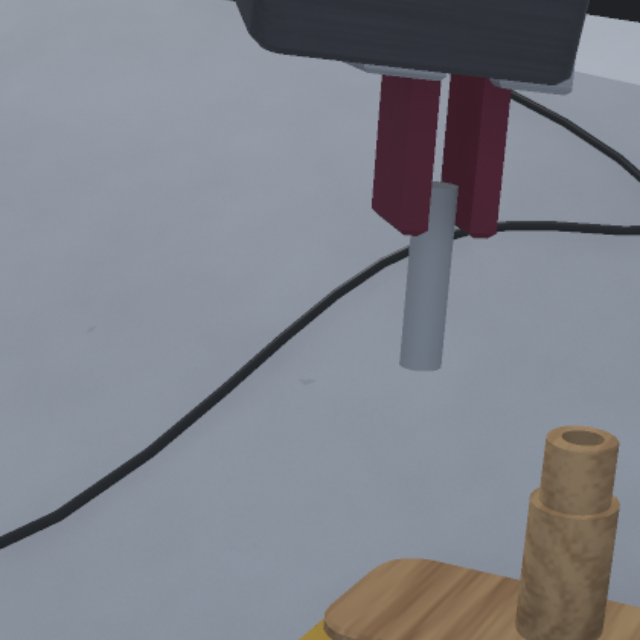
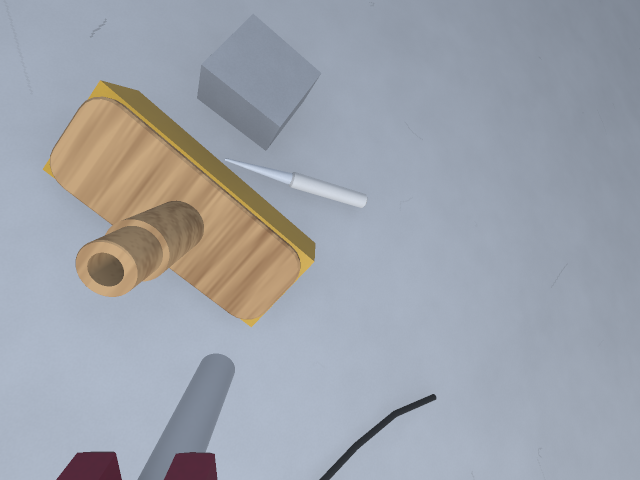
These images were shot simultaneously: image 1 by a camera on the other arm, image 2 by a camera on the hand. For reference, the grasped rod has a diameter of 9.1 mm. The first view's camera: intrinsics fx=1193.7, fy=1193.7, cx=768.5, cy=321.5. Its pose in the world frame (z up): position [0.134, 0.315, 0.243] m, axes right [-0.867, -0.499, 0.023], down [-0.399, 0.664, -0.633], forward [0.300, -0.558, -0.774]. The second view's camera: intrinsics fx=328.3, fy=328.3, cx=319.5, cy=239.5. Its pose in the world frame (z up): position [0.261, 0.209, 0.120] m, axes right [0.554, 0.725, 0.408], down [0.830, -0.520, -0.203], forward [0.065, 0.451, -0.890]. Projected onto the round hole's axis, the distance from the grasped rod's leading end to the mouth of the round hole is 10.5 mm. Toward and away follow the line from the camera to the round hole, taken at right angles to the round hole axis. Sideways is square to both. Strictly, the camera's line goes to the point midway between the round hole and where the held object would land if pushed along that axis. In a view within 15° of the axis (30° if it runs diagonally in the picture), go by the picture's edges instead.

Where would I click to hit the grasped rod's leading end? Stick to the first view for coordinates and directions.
(420, 365)

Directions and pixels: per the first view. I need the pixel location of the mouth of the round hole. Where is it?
(583, 437)

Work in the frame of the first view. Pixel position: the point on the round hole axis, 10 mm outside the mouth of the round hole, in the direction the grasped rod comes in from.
(588, 396)

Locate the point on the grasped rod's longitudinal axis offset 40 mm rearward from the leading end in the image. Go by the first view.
(436, 189)

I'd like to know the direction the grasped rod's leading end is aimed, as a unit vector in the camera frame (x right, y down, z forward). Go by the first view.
[-0.15, 0.96, 0.23]

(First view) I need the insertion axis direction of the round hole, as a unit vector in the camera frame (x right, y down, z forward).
[-0.16, 0.96, 0.23]

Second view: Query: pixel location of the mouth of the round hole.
(105, 269)

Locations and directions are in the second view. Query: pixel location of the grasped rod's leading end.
(217, 368)

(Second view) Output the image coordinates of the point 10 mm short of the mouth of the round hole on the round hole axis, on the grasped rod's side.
(79, 285)

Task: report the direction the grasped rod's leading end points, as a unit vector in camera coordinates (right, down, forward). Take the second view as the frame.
[0.00, -0.29, 0.96]

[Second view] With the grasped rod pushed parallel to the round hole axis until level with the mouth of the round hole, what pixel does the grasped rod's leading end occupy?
(228, 344)

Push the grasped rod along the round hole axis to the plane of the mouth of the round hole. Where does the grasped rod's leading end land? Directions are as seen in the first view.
(416, 409)

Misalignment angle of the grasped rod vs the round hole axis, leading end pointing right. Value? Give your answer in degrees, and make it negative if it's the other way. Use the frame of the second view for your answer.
0

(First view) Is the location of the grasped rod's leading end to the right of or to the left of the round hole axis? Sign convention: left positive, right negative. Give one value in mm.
37.5

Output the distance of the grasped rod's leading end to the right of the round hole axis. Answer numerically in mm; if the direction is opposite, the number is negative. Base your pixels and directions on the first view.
-37.5
